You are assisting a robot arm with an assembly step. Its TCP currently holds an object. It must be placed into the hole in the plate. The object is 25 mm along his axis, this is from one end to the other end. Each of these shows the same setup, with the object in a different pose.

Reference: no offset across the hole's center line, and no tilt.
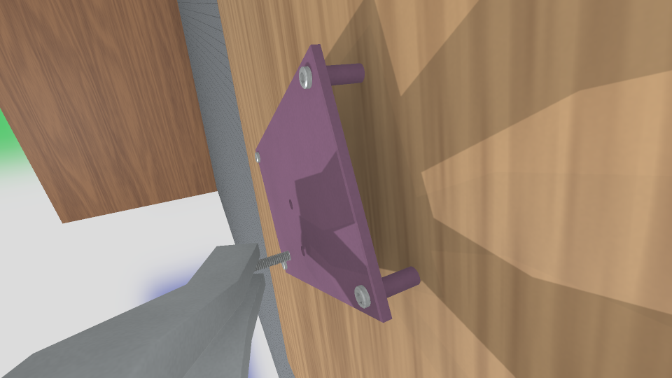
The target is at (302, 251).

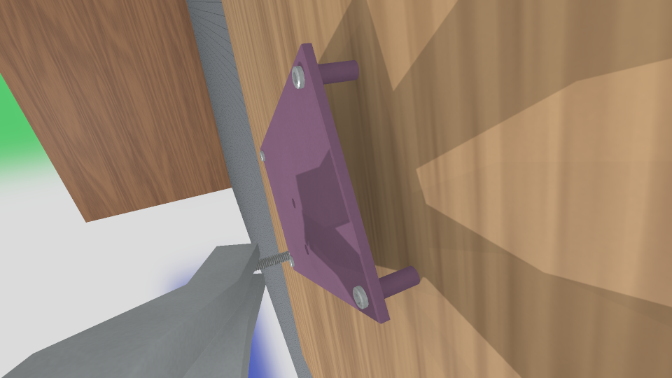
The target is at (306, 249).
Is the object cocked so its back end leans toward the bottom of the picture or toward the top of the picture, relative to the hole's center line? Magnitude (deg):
1.0 degrees up
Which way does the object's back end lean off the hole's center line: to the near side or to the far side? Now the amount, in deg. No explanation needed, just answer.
3.0 degrees to the near side
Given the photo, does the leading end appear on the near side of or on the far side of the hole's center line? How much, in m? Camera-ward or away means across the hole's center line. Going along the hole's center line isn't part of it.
0.000 m
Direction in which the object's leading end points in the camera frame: [0.90, -0.22, 0.39]

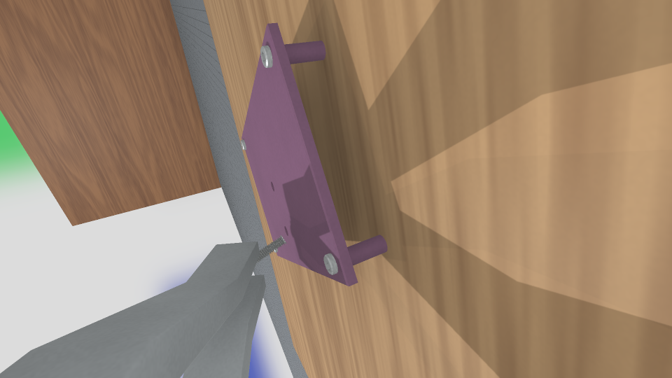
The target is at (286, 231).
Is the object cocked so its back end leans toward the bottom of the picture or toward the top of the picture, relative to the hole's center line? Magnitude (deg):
15.5 degrees down
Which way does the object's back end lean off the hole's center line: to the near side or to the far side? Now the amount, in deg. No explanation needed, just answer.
8.1 degrees to the far side
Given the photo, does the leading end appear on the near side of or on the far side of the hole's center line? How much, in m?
0.008 m to the near side
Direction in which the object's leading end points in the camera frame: [0.81, -0.54, 0.25]

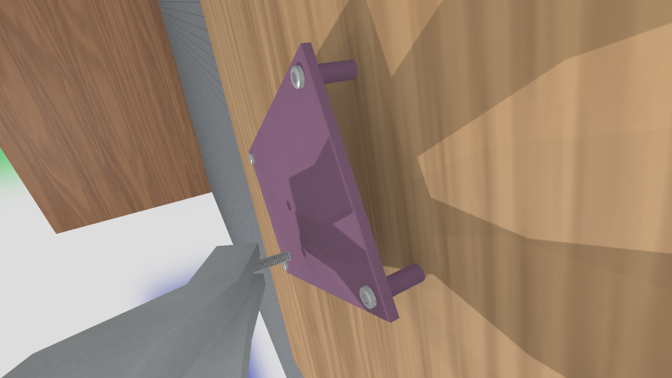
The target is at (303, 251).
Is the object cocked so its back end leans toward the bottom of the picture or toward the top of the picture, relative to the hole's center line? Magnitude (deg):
3.5 degrees up
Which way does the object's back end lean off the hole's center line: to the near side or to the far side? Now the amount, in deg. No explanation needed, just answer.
0.0 degrees
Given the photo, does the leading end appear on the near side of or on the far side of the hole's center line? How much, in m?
0.001 m to the far side
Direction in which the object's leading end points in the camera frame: [0.90, -0.22, 0.39]

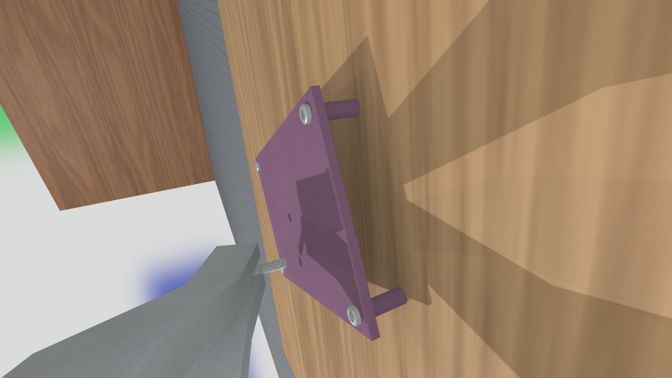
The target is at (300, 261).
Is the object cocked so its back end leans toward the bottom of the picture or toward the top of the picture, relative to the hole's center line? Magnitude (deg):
3.5 degrees up
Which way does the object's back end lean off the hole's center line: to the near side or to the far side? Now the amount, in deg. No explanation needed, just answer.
27.8 degrees to the near side
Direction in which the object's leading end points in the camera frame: [0.66, -0.01, 0.75]

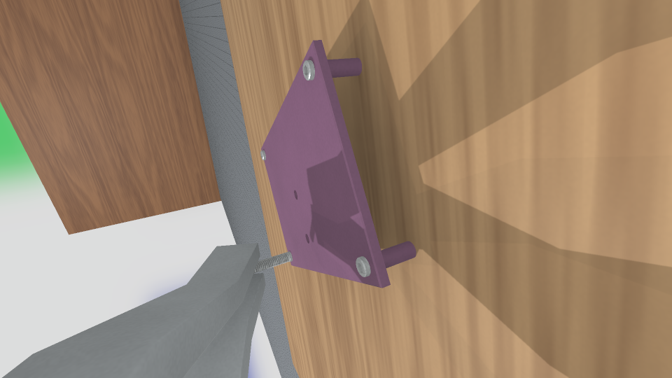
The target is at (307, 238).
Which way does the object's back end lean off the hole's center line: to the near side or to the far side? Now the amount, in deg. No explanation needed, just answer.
13.2 degrees to the near side
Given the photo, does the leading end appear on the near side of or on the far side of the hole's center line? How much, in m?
0.001 m to the near side
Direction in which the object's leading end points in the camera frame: [0.79, -0.16, 0.59]

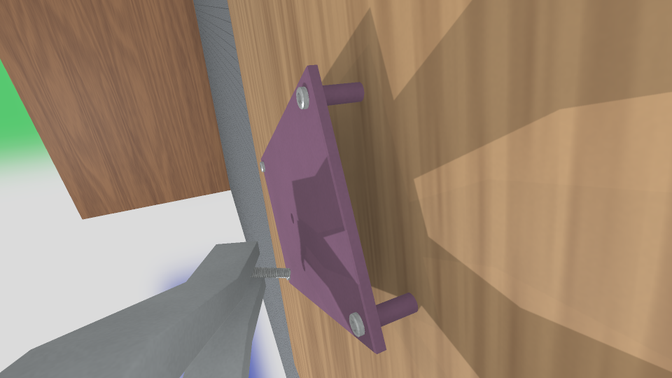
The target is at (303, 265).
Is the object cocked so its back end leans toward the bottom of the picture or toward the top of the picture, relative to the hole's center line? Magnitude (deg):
17.2 degrees up
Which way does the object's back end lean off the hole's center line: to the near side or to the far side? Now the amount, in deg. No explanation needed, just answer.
12.2 degrees to the near side
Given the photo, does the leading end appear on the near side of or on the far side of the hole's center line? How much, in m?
0.003 m to the far side
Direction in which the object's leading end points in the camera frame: [0.88, 0.14, 0.45]

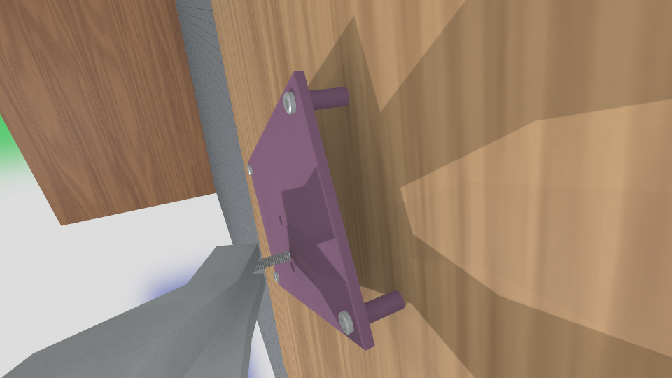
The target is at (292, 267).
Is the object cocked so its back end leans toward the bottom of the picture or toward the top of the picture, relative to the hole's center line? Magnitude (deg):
0.0 degrees
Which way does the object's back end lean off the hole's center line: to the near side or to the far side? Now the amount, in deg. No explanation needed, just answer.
0.0 degrees
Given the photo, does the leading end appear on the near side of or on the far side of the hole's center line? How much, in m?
0.003 m to the near side
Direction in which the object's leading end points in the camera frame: [0.90, -0.22, 0.39]
